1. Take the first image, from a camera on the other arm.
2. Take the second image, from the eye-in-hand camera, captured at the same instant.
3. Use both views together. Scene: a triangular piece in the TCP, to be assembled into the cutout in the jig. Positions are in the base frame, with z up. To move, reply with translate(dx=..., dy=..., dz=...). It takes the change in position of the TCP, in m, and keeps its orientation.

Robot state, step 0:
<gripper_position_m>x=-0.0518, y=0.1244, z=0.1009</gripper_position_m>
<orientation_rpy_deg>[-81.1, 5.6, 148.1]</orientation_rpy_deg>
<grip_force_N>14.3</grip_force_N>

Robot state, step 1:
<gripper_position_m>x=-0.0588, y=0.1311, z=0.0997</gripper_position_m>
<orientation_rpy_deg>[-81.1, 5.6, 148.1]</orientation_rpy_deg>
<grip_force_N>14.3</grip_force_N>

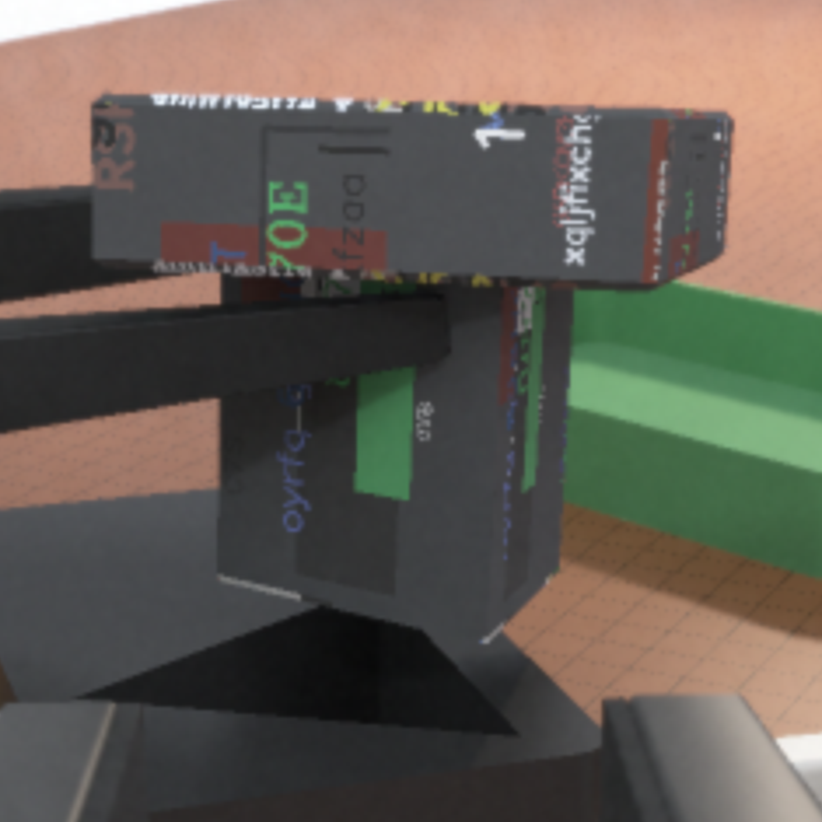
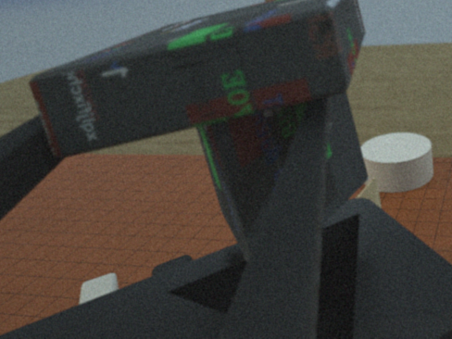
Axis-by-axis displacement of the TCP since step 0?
x=-0.0070, y=0.0067, z=-0.0012
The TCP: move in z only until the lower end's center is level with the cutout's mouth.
translate(dx=0.0000, dy=0.0000, dz=-0.0088)
